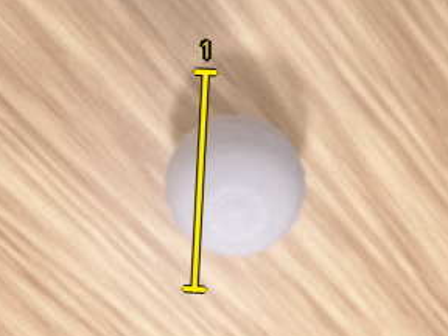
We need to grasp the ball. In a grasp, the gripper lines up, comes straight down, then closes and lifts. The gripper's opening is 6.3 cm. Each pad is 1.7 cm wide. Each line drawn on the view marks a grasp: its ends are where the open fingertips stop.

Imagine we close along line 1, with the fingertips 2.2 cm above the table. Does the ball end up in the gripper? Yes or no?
Yes
